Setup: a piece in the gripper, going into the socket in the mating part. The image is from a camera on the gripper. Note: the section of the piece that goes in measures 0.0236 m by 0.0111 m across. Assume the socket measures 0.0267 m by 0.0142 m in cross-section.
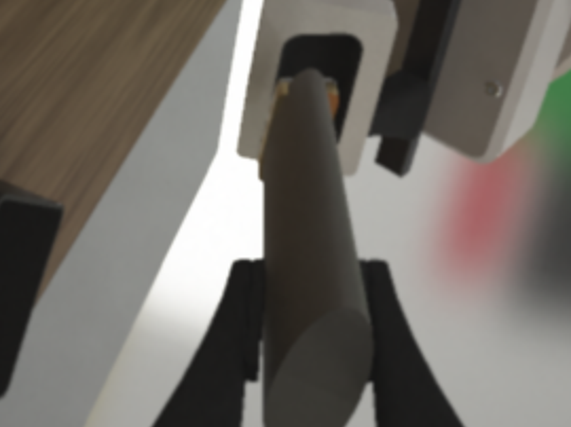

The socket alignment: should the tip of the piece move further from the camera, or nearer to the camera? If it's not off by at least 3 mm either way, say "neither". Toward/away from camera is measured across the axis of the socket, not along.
neither

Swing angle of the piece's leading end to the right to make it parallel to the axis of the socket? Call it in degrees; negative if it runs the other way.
3

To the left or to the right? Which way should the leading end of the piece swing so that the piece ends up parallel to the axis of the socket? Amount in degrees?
Right, 3°

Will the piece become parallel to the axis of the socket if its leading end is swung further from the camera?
No

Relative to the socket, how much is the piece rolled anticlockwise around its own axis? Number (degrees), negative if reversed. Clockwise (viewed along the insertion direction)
-3

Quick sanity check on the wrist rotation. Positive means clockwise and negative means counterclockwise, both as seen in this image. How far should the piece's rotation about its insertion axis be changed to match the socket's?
-3°

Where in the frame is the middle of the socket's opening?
(313, 91)

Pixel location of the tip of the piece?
(292, 113)

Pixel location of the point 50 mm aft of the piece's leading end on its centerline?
(305, 278)

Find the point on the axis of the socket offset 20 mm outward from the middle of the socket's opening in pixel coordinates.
(312, 144)

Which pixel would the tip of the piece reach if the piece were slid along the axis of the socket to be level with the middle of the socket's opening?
(293, 97)
